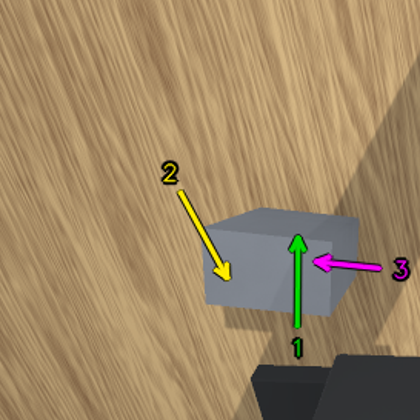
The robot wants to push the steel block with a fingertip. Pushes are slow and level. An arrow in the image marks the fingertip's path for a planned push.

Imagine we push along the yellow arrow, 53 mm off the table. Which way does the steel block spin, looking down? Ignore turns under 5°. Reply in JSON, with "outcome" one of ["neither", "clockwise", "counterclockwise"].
{"outcome": "counterclockwise"}
